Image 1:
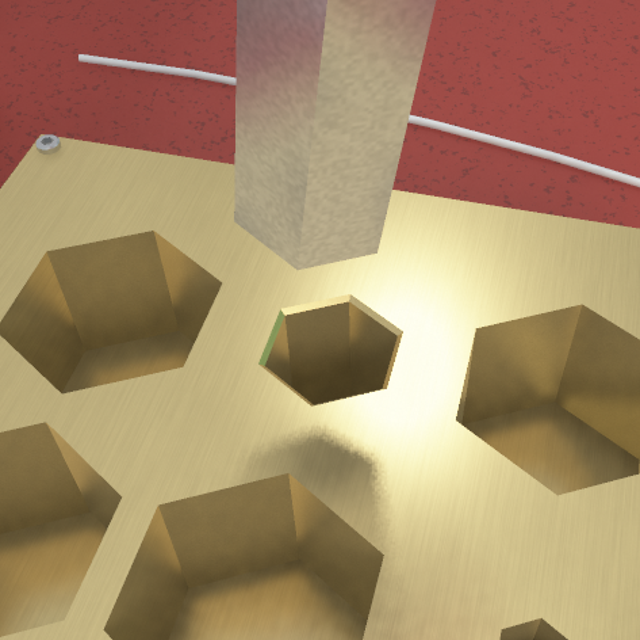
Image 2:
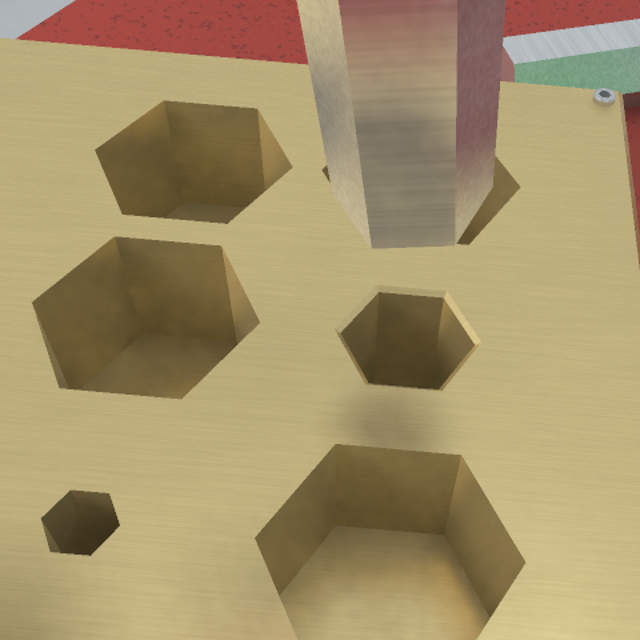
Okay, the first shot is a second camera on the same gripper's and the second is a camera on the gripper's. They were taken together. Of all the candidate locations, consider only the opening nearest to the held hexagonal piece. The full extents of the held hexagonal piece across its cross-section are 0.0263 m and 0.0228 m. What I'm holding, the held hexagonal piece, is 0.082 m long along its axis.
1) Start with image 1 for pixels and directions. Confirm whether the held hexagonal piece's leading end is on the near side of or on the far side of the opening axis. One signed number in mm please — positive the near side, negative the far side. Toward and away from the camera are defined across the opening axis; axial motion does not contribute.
1.2
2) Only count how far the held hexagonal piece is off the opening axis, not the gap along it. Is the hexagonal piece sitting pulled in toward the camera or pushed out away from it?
Pulled in toward the camera, 1.2 mm.
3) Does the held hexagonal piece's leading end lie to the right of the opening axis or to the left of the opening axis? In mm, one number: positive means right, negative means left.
-1.8
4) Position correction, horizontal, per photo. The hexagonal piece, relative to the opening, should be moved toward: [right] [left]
Right
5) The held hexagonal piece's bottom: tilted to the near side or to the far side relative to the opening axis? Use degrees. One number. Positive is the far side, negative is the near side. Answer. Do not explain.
8
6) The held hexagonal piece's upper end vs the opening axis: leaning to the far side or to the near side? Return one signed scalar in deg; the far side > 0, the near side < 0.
-8
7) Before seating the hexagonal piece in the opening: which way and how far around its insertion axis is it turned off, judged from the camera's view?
counterclockwise 4°
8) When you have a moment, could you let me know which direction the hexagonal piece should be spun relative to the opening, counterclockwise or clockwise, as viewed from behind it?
Clockwise
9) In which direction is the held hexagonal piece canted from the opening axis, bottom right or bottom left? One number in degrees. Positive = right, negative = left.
-7
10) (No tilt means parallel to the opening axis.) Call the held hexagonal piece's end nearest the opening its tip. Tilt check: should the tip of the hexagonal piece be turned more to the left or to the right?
right
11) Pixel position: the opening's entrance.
[331, 347]
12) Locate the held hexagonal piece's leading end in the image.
[314, 206]
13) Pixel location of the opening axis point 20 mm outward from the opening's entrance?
[328, 273]
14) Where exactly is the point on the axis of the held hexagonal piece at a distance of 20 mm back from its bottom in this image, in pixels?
[326, 110]
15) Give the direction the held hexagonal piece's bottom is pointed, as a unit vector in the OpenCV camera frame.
[-0.13, 0.49, 0.86]
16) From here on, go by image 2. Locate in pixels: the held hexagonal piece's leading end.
[412, 190]
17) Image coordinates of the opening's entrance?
[408, 335]
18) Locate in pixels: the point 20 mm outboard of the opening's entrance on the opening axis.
[415, 265]
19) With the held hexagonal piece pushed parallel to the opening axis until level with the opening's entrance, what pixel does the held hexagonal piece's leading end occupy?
[400, 329]
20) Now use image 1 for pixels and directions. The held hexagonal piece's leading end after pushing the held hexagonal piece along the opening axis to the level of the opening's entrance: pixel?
[323, 352]
